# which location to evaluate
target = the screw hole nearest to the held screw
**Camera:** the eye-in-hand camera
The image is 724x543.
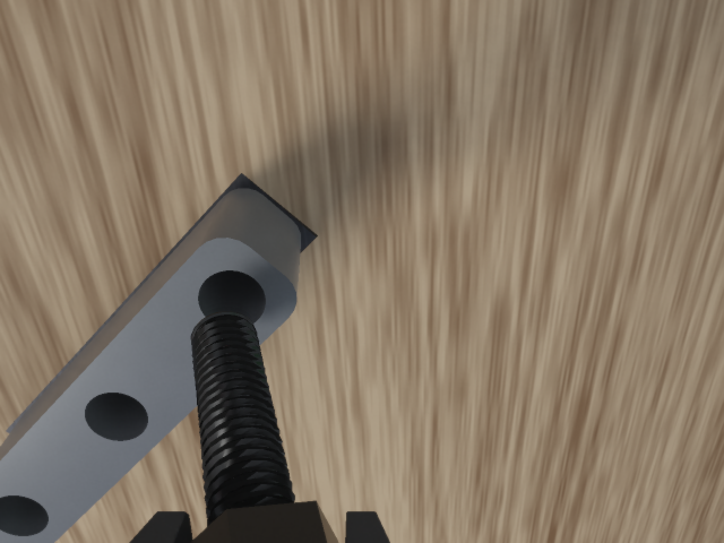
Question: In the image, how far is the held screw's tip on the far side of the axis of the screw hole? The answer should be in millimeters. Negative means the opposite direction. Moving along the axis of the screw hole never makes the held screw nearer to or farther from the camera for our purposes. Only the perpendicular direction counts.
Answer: 4.4
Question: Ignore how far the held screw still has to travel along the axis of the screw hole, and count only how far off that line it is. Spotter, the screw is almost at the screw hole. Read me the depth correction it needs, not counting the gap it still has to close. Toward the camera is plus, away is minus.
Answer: +4.4 mm
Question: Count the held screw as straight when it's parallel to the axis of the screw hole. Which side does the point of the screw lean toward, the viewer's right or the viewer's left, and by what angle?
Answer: The viewer's left, 16°
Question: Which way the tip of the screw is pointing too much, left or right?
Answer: It points too much to the left.
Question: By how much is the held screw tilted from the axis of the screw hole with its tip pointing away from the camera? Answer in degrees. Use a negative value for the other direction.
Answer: -6
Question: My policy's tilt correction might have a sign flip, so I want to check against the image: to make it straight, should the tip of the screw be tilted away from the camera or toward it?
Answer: The tip should be tilted away from the camera.
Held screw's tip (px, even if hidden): (224, 334)
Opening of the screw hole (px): (232, 300)
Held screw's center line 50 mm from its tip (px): (253, 517)
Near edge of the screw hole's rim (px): (240, 271)
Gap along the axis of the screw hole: 9.5 mm
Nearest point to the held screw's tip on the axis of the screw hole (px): (226, 319)
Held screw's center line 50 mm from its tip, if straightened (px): (178, 493)
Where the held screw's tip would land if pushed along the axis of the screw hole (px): (229, 315)
